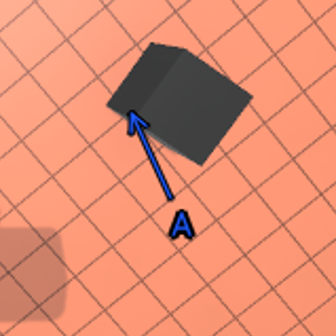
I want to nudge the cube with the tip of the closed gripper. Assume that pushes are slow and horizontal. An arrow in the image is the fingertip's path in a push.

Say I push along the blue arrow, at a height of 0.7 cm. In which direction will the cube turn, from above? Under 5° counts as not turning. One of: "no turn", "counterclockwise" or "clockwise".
clockwise
